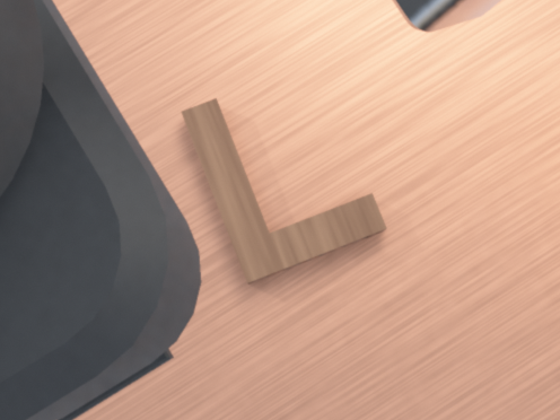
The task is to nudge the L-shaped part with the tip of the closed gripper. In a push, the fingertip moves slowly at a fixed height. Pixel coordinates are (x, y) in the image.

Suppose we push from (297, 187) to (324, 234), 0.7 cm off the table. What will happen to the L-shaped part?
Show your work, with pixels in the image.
In the image, it goes mostly down.
The center of mass is at (267, 206).
The push's line passes right of the center of mass.
Pushing down, right of the center of mass, turns it clockwise.
Answer: It slides, and turns clockwise by about 10° (seen from above).
